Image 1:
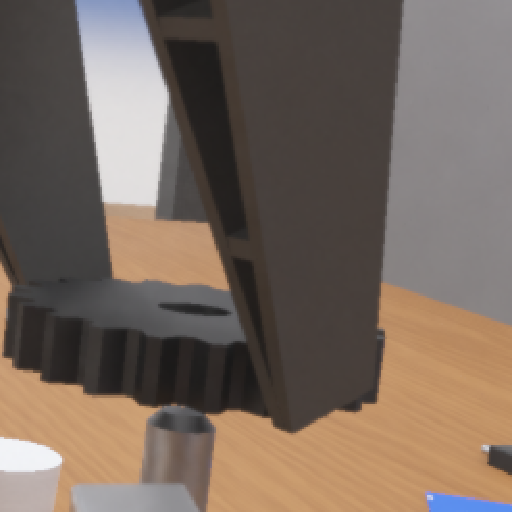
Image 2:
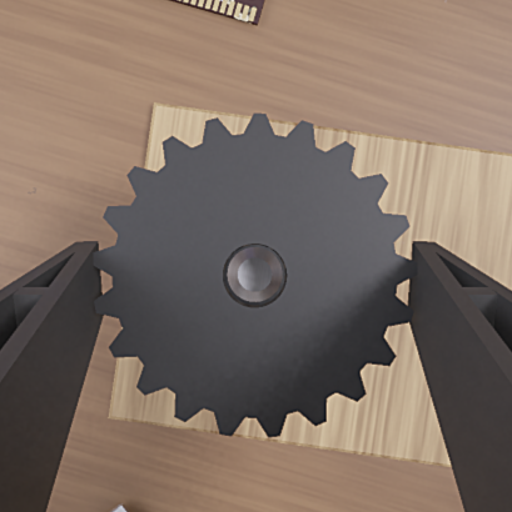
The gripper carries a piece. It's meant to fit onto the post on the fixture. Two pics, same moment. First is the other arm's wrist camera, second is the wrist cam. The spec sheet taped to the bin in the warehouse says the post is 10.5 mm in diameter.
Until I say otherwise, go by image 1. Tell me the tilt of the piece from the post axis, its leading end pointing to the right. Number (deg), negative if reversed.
0
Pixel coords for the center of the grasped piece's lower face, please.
(187, 371)
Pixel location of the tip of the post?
(182, 411)
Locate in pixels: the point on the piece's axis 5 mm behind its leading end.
(191, 338)
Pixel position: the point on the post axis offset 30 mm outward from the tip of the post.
(205, 211)
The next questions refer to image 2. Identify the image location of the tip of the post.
(254, 274)
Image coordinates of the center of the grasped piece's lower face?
(254, 274)
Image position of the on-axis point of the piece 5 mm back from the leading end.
(254, 275)
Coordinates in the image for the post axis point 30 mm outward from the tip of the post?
(254, 277)
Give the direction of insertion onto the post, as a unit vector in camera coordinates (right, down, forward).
[0.00, 0.00, 1.00]
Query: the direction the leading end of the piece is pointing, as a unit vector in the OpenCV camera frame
[0.00, 0.00, 1.00]
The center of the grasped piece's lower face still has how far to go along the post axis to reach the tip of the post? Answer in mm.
6 mm
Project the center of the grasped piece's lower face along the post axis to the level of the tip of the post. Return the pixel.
(254, 274)
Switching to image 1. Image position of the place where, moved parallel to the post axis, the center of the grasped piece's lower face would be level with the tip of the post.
(183, 411)
